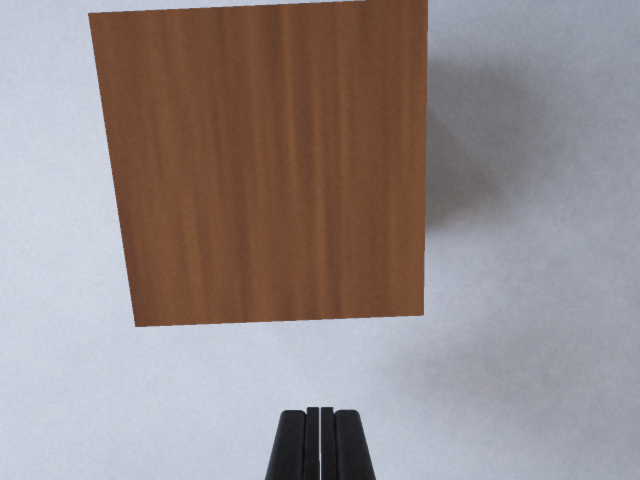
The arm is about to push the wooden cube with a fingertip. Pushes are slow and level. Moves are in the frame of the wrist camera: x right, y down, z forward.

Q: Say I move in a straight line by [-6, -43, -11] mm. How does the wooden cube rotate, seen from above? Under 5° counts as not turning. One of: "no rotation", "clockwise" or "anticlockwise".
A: no rotation
